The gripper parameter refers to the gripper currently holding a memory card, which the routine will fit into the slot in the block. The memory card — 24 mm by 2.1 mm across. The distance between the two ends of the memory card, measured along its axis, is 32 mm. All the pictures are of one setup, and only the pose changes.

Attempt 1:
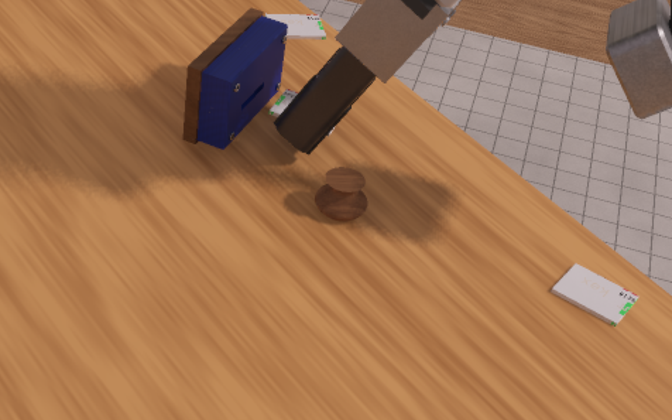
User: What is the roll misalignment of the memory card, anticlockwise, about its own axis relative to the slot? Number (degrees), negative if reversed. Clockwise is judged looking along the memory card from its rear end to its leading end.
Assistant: -2
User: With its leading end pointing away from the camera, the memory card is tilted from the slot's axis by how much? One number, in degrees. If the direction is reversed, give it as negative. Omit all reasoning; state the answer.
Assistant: -5
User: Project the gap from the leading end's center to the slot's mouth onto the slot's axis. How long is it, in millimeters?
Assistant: 12.7 mm

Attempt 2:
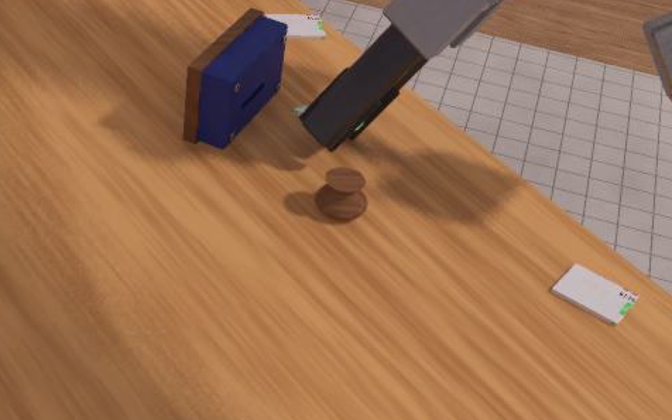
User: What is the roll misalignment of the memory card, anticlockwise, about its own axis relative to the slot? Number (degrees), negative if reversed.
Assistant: -25
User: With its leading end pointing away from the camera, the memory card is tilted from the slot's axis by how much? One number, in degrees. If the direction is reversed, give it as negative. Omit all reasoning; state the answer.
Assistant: -6
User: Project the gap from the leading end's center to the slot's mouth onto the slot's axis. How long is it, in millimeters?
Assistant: 23.8 mm

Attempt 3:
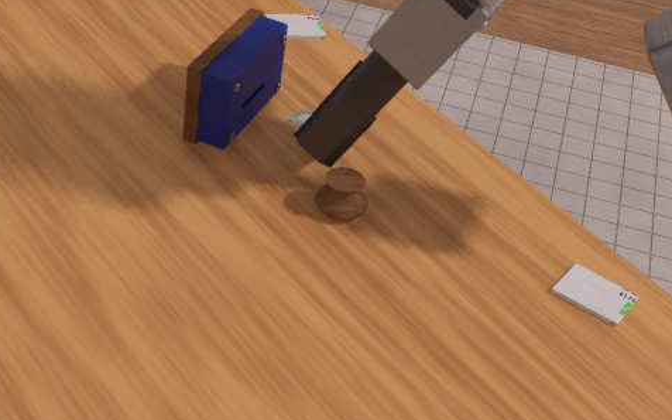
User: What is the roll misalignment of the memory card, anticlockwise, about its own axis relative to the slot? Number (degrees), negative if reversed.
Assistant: -19
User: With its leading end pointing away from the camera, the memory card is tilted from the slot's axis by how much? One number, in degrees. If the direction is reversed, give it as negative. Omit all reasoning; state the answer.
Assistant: -2
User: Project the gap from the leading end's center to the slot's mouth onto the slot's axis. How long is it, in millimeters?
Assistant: 26.9 mm

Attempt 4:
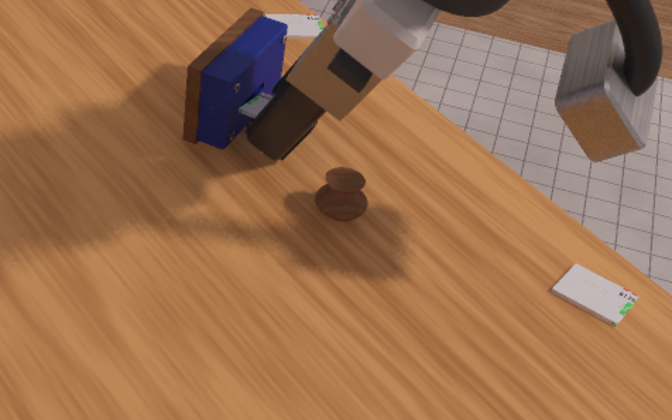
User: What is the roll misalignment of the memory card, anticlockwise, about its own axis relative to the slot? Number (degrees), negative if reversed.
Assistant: -6
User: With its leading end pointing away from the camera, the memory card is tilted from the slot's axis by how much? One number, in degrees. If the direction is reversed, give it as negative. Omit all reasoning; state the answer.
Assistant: 5
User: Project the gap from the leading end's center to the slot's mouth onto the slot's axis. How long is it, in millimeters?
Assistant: 1.2 mm

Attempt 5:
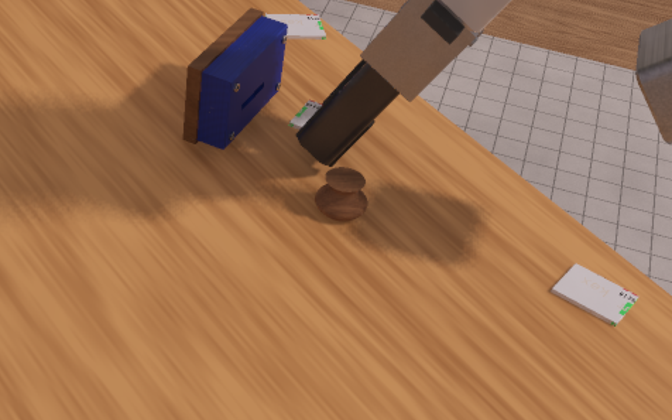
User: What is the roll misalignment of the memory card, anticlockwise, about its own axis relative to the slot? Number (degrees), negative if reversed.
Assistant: 0
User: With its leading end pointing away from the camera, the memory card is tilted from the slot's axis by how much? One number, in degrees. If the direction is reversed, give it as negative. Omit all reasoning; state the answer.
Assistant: 0
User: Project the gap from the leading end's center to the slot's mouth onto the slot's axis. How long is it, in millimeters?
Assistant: 25.5 mm

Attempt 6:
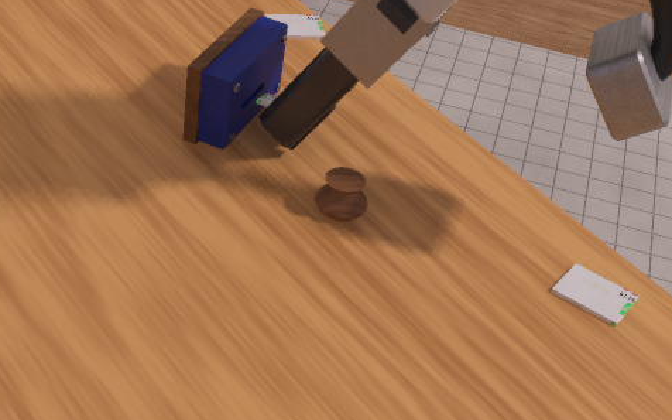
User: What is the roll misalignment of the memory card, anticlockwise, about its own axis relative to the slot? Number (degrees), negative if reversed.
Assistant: -24
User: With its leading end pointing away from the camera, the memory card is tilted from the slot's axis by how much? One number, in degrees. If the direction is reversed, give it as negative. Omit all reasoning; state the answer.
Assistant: -9
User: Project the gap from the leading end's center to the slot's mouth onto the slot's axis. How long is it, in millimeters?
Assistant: 4.6 mm

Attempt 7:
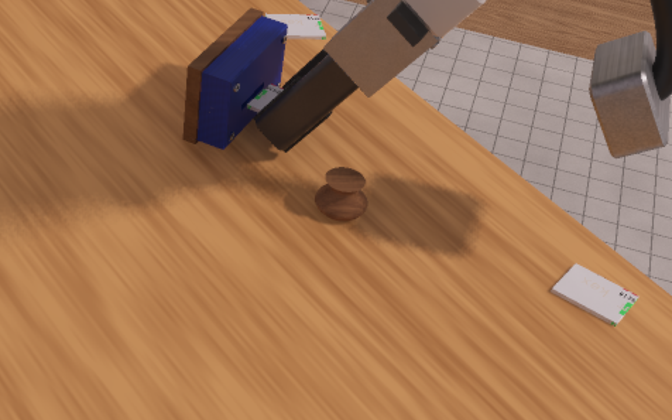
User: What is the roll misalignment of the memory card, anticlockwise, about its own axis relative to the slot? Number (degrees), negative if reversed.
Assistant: 0
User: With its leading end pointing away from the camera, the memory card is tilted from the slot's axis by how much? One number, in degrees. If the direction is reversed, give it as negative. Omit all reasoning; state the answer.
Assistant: 3
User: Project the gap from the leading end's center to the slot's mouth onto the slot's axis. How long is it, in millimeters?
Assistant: 2.2 mm

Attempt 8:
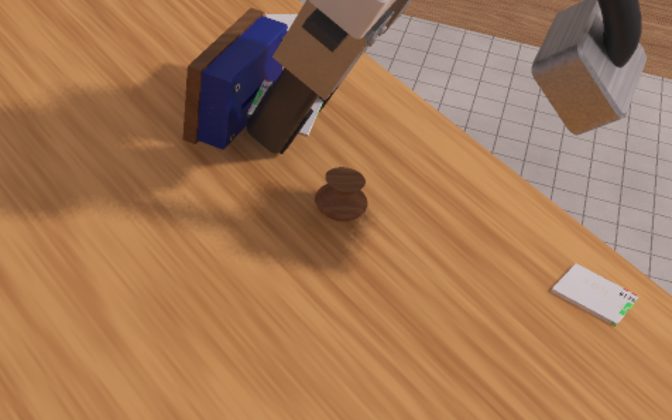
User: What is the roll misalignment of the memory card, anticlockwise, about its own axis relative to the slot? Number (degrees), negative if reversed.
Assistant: 17
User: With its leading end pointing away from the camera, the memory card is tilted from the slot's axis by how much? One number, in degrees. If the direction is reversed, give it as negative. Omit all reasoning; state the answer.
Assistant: -9
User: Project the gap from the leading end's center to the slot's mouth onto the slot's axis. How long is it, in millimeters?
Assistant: 1.5 mm
